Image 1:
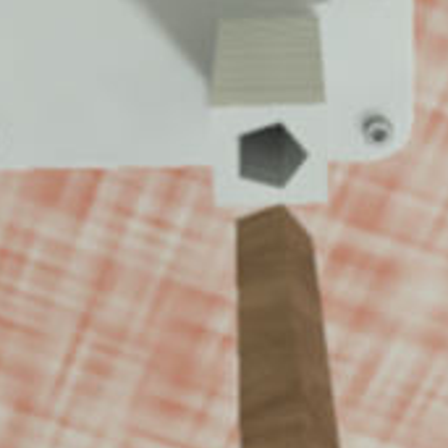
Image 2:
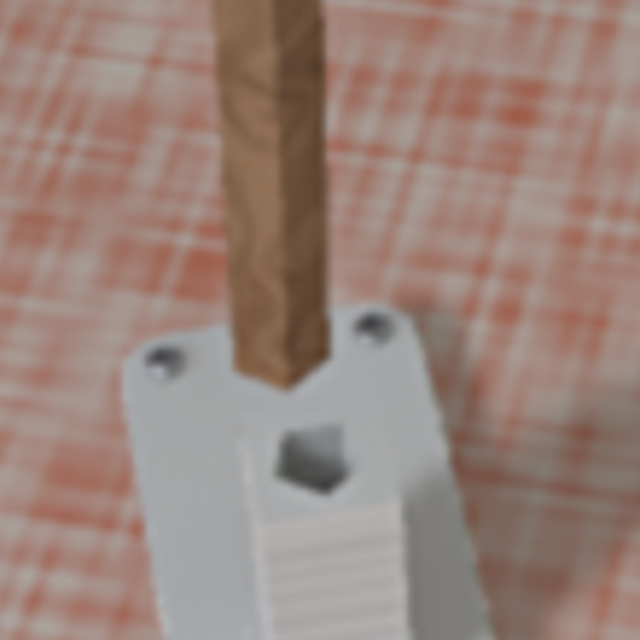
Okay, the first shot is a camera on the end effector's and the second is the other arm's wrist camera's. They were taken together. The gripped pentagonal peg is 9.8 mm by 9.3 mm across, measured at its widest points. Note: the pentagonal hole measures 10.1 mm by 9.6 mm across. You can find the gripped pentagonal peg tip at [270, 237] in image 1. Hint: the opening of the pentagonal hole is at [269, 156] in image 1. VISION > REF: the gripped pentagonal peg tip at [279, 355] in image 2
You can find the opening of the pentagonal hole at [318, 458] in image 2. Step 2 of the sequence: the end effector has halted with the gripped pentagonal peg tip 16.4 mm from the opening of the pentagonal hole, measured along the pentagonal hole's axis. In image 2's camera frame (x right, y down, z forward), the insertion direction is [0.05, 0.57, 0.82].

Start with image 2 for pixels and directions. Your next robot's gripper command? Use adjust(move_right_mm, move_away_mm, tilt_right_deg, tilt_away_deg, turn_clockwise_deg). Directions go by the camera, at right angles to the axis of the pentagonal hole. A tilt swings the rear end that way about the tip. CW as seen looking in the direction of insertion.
adjust(3.0, 0.4, -2, 2, 0)
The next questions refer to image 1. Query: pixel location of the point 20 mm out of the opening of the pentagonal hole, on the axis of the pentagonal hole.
[268, 231]
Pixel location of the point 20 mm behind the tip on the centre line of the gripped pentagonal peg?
[276, 324]
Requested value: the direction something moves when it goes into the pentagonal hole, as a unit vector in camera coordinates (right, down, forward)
[0.07, -0.33, 0.94]
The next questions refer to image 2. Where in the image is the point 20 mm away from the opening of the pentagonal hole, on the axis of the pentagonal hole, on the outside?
[307, 324]
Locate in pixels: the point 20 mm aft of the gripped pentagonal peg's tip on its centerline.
[274, 216]
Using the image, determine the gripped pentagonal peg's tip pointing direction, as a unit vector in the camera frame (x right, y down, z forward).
[0.01, 0.54, 0.84]
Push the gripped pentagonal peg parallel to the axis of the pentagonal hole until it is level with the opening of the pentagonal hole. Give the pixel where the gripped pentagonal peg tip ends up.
[290, 463]
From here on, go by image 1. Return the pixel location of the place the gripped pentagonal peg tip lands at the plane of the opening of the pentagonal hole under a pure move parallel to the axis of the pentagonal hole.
[271, 176]
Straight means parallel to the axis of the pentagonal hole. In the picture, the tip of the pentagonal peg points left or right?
left
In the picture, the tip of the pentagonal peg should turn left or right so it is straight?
right
